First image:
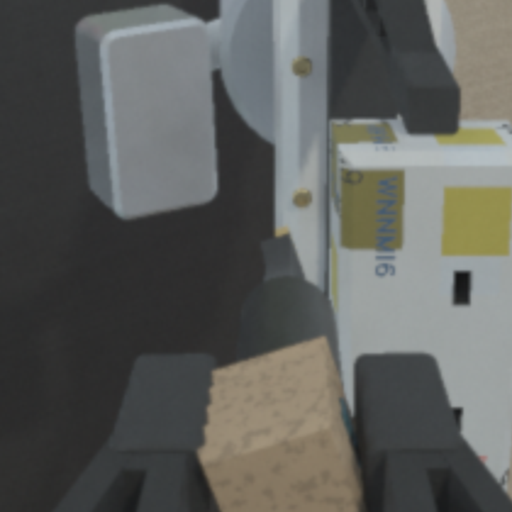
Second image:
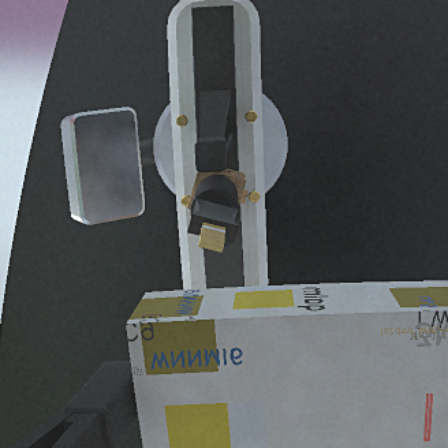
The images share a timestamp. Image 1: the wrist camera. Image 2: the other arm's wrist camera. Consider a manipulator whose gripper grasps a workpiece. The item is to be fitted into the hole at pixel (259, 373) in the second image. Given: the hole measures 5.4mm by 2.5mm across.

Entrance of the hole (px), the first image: [462, 288]
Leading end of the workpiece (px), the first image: [286, 241]
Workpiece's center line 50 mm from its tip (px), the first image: [288, 374]
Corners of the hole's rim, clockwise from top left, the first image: [454, 271], [471, 271], [469, 304], [452, 304]
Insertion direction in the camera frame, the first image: [0.01, -0.48, 0.88]
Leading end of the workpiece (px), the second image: [211, 245]
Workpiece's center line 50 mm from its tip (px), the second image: [216, 201]
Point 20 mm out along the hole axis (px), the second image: [260, 339]
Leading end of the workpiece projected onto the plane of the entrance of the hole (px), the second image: [211, 245]
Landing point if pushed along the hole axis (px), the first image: [286, 240]
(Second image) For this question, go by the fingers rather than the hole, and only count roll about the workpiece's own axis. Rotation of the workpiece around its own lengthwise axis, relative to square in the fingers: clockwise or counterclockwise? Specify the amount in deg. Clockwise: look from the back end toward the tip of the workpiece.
Counterclockwise, 18 deg
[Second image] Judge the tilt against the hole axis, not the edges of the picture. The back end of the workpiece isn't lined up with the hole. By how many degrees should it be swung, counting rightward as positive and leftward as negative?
+4°
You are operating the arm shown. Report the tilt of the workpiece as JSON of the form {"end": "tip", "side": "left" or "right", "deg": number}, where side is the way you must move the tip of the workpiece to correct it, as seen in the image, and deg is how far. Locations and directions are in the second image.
{"end": "tip", "side": "left", "deg": 4}
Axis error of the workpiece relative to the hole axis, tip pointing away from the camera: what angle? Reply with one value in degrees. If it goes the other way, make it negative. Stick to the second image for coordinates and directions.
1
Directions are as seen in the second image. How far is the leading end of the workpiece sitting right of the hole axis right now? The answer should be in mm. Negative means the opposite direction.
-13.0
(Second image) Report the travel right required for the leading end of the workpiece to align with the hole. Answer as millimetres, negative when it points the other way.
13.0
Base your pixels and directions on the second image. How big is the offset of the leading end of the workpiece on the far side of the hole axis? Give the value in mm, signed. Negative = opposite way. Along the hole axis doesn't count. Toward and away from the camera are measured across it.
-24.0
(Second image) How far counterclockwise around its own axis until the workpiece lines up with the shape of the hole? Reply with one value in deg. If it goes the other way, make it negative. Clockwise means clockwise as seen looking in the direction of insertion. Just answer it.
-18
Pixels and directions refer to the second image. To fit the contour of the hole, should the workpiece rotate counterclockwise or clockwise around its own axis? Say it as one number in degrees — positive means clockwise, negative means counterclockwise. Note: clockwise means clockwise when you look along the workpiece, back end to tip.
18
